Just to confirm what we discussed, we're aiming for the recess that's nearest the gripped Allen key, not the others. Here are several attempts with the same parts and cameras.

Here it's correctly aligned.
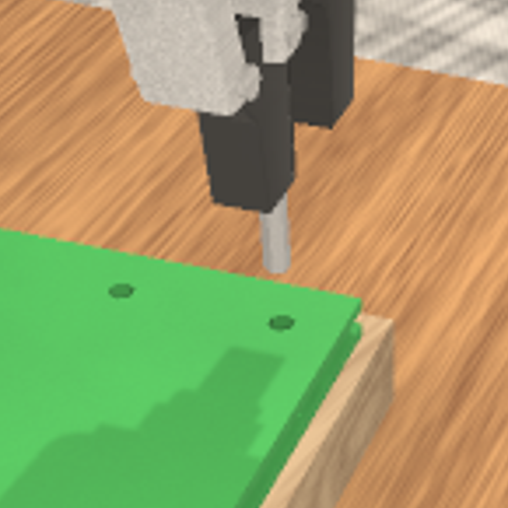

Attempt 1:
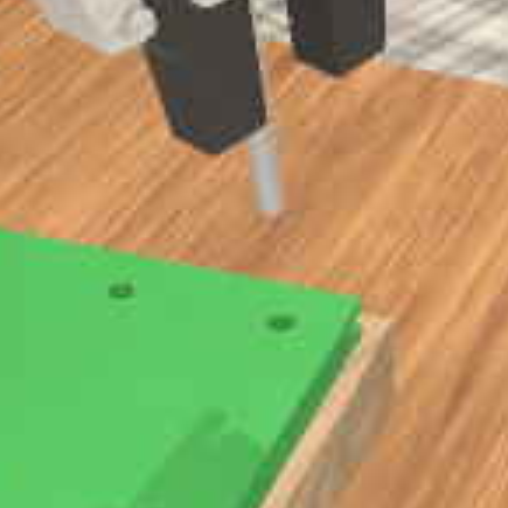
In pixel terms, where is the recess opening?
[281, 322]

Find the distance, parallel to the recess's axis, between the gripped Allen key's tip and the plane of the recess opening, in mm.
22.3 mm

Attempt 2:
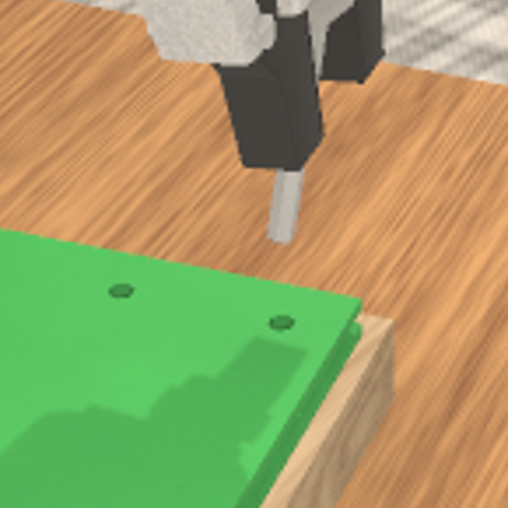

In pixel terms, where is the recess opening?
[281, 322]

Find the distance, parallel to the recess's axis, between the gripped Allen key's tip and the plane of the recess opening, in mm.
15.5 mm

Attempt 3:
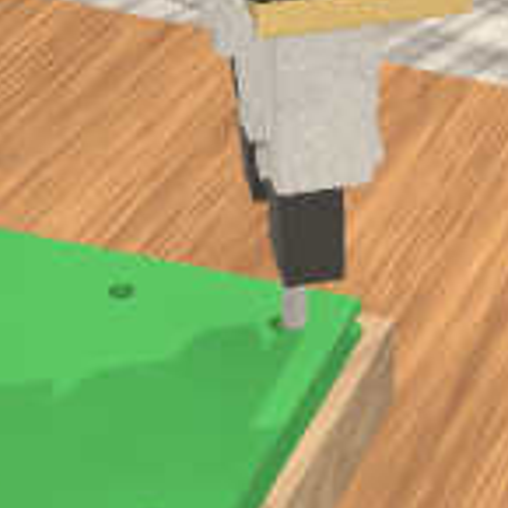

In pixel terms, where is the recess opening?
[281, 322]

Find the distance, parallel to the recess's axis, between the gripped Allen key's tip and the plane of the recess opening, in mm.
0.8 mm

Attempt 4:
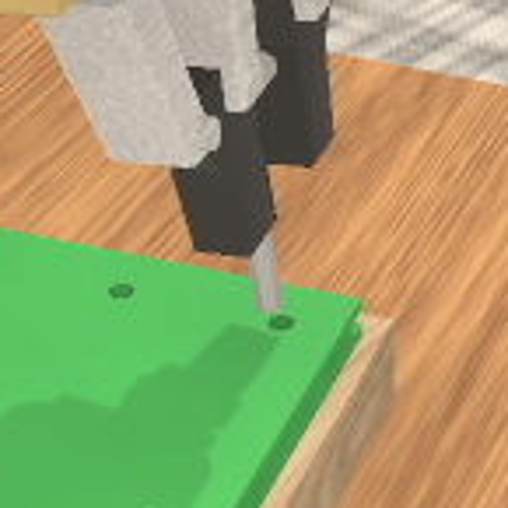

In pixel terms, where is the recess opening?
[281, 322]

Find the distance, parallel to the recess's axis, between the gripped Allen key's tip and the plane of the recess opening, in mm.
3.8 mm

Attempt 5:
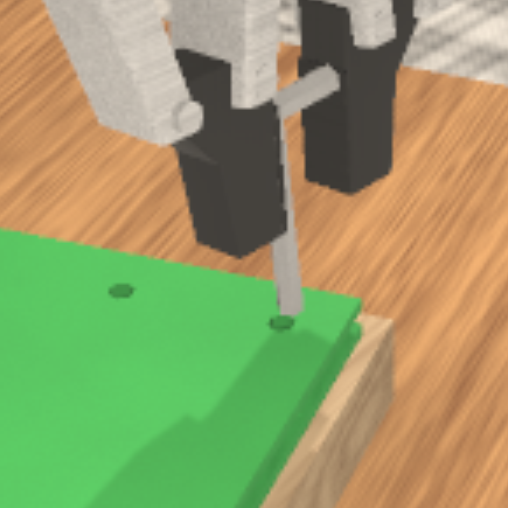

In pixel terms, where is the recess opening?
[281, 322]

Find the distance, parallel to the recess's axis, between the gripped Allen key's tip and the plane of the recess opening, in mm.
2.9 mm

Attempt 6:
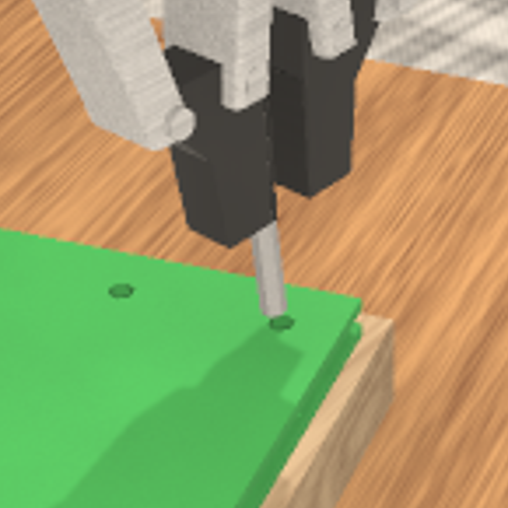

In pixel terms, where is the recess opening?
[281, 322]

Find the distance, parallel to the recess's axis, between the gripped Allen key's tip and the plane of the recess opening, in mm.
2.3 mm

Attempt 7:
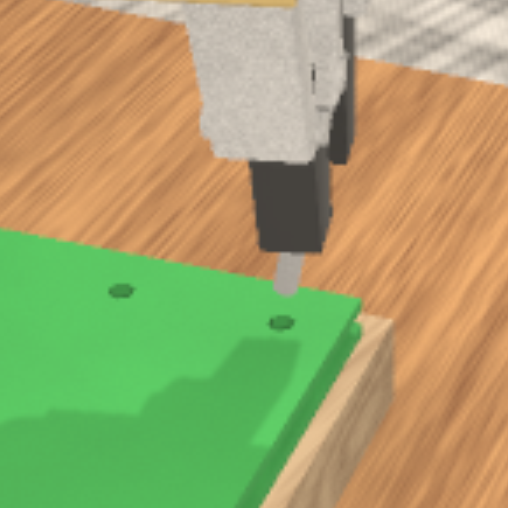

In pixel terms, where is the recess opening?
[281, 322]

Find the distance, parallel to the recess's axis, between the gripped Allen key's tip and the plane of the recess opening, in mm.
6.2 mm
